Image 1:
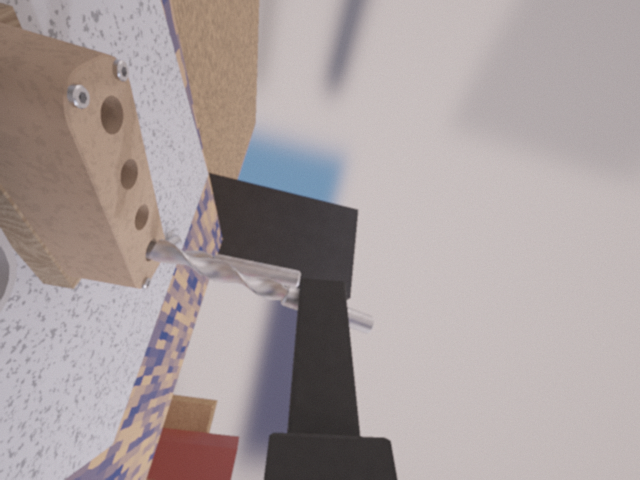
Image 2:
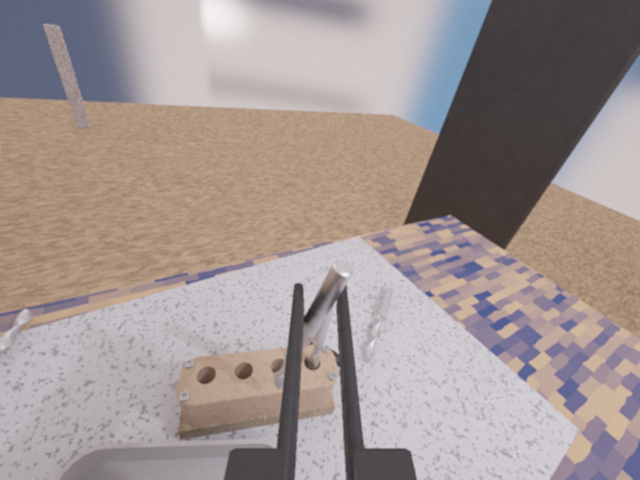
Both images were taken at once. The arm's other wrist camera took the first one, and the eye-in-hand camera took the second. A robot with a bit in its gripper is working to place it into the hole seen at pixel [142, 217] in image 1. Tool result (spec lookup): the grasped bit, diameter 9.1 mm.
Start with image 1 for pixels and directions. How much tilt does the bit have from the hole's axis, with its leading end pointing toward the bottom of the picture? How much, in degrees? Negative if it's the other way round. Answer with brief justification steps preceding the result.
Leading end at (154, 248)
50 mm back along its center line: (273, 290)
If it were straight, that would be at (279, 273)
The difference has a component of 19.0 px toward the bottom of the picture
At about 2.35 px/mm, that's 19.0 / 2.35 = 8.1 mm
Its back end leans asin(8.1 / 50) = 9° that way, so its leading end points toward the top of the picture
So: -9
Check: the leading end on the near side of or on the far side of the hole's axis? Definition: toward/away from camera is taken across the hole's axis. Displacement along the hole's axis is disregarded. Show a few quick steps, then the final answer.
Image 1: leading end at (154, 248), hole at (142, 217)
Image 2: leading end at (277, 382), hole at (279, 366)
Let g be the gap along the axis, d the offset away from image 1's camera, and s the offset downward in image 1
s ≈ 11.5 mm
In image 1 it looks 6.7 mm out along the axis: 0.91 g + 0.4 d - 0.02 s = 6.7
In image 2 it looks 0.2 mm across the axis (right is positive): 0.64 d + 0.77 s = 0.2
Solving: g = 13.6 mm, d = -13.5 mm
So: near side
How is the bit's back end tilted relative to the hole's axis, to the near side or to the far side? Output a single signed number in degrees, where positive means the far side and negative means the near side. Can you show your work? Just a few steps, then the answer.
If it were straight, the bit would be seen about 69° from end-on
It's seen about 77° from end-on
Its back end leans 77 - 69 = 8° to the far side, so its leading end points to the near side
So: 8
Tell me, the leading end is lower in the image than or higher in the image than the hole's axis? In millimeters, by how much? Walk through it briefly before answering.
Leading end at (154, 248), hole at (142, 217)
Gap along the axis ≈ 13.4 mm
Pushed straight in, it lands at (118, 240)
Its miss has a component of 28.0 px toward the bottom of the picture
Scale that way ≈ 2.44 px/mm
Offset = 28.0 / 2.44 = 11.5 mm
So: lower, 11.5 mm
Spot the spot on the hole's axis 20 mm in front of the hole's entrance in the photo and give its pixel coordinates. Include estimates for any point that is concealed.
(189, 227)
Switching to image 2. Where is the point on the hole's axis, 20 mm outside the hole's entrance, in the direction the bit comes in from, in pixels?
(281, 349)
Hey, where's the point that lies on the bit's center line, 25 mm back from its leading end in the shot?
(289, 361)
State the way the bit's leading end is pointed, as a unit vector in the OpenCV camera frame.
[-0.35, 0.75, 0.56]
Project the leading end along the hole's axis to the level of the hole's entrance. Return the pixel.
(275, 393)
